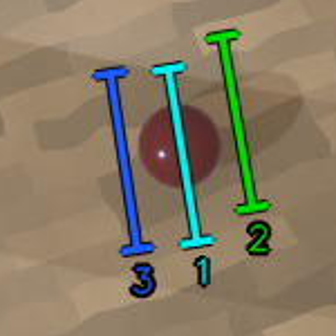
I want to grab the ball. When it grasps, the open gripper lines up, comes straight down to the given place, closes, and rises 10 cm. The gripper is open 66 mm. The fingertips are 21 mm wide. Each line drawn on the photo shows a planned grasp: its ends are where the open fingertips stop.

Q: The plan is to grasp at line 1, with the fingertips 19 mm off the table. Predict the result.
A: It's held firmly, and lifts cleanly.
